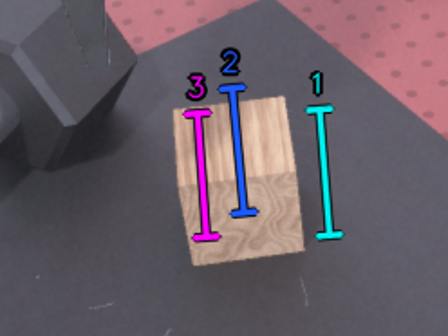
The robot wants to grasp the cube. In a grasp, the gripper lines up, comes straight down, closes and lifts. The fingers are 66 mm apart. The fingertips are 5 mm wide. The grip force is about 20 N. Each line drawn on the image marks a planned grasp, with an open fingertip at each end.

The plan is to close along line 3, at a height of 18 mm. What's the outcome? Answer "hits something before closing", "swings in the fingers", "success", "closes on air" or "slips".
success
